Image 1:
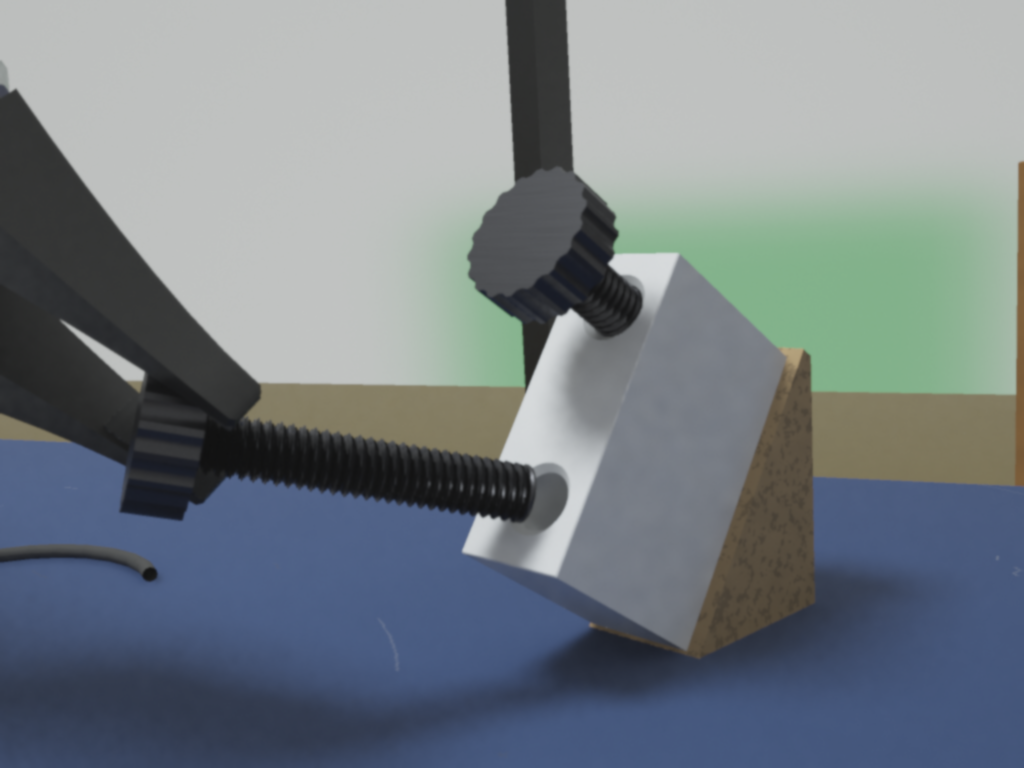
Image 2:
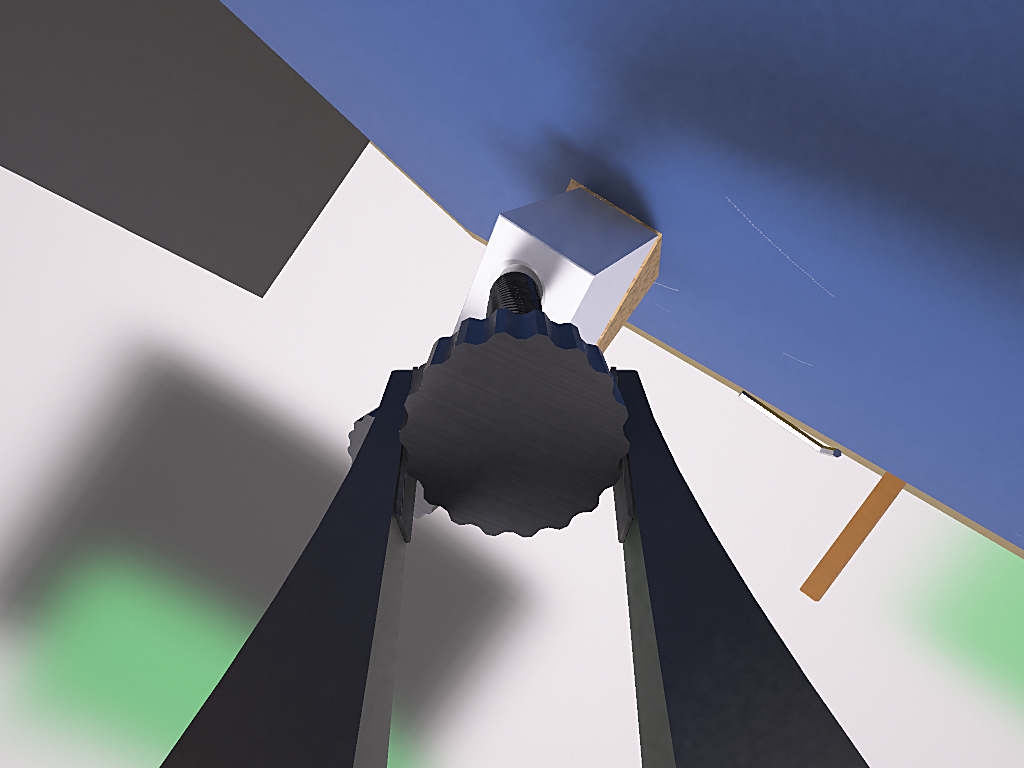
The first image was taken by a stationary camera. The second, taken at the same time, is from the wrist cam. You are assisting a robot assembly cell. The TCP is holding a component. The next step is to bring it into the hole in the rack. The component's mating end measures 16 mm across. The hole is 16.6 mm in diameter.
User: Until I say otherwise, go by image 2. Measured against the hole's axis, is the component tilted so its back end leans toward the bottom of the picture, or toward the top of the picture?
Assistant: Down
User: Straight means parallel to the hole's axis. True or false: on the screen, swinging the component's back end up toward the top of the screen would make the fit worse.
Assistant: False
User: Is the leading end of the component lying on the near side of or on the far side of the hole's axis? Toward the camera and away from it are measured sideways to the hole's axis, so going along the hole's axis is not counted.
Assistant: Near side
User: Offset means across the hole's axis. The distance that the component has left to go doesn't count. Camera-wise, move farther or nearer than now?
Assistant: Farther
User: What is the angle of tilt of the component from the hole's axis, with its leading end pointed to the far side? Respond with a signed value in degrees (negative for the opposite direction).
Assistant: 27
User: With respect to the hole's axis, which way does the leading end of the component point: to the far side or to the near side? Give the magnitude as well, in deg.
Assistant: 27° to the far side
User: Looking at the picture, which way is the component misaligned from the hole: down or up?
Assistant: Down
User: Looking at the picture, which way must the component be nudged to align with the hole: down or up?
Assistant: Up
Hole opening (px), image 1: x=538, y=498
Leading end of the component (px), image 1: x=525, y=494
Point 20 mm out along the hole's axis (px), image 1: x=489, y=467
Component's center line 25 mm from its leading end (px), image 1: x=434, y=479
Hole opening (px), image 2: x=516, y=291
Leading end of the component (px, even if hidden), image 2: x=514, y=295
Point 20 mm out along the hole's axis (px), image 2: x=483, y=309
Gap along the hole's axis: 3.7 mm
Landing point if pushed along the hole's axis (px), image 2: x=520, y=292
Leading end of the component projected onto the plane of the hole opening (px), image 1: x=534, y=499
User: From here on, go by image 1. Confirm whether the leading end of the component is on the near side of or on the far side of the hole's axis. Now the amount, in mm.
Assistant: 1.1 mm to the far side
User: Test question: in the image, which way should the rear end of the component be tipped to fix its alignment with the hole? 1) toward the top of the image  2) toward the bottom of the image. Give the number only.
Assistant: 1
